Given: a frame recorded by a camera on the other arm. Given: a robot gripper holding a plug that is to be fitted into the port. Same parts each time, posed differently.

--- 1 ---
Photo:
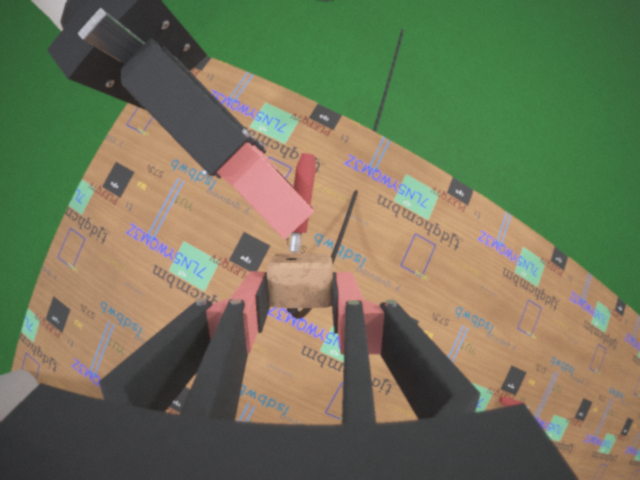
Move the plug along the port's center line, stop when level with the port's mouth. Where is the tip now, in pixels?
(294, 257)
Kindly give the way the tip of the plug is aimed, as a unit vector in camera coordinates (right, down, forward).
[-0.15, 0.98, 0.15]

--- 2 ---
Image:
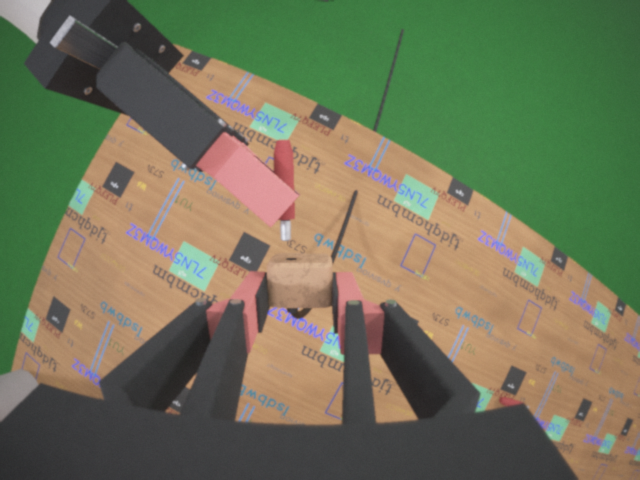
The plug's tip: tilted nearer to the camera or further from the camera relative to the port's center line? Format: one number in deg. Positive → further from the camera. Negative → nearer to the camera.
-2
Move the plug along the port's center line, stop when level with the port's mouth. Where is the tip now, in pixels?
(286, 259)
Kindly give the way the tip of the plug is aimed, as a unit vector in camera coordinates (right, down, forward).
[0.02, 0.99, 0.13]

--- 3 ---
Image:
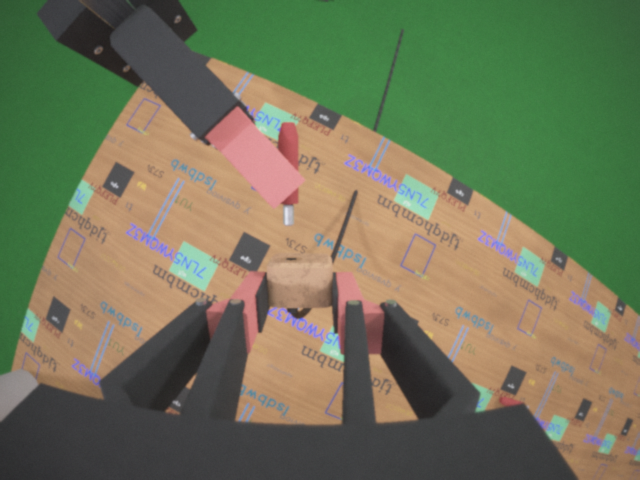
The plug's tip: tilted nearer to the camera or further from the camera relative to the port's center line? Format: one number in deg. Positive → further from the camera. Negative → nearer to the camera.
1
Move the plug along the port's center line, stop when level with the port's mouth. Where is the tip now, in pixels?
(289, 259)
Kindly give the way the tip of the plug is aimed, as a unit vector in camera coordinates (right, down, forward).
[0.00, 0.98, 0.19]

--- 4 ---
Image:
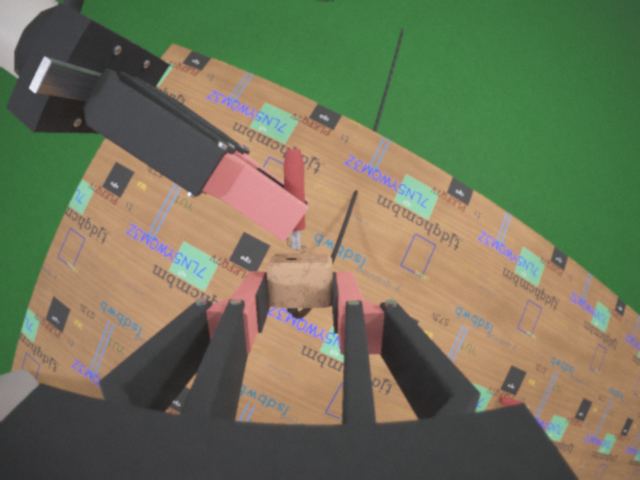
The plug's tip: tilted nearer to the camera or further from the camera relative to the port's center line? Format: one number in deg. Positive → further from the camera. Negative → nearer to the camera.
9
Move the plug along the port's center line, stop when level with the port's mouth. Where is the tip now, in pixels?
(296, 257)
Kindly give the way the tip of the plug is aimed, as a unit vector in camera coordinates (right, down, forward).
[0.01, 0.95, 0.31]

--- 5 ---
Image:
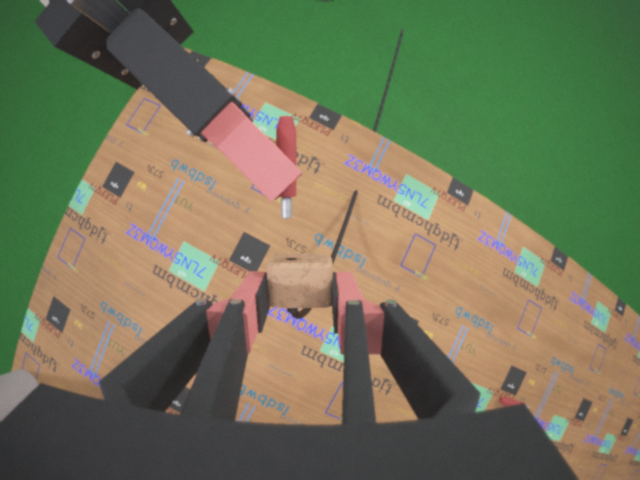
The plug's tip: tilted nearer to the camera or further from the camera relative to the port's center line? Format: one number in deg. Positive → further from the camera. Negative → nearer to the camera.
2
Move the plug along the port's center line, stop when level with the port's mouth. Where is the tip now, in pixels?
(287, 259)
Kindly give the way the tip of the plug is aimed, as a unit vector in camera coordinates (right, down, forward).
[0.00, 0.98, 0.20]

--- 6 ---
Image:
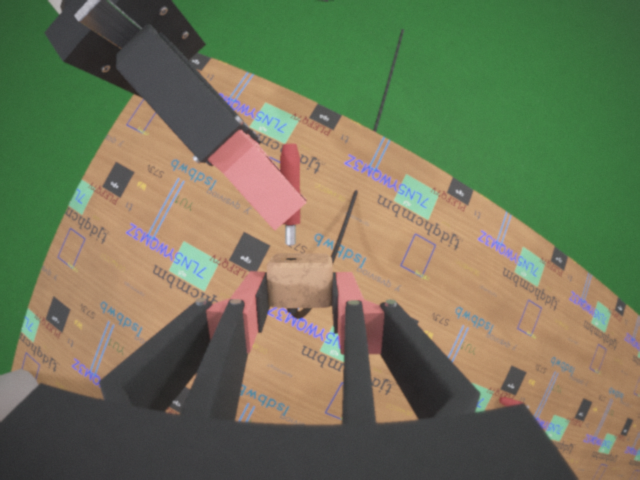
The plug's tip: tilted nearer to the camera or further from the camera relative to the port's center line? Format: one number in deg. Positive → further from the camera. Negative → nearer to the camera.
0
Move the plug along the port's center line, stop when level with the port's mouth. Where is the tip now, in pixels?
(290, 259)
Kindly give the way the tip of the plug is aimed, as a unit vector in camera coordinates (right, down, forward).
[0.00, 0.99, 0.16]
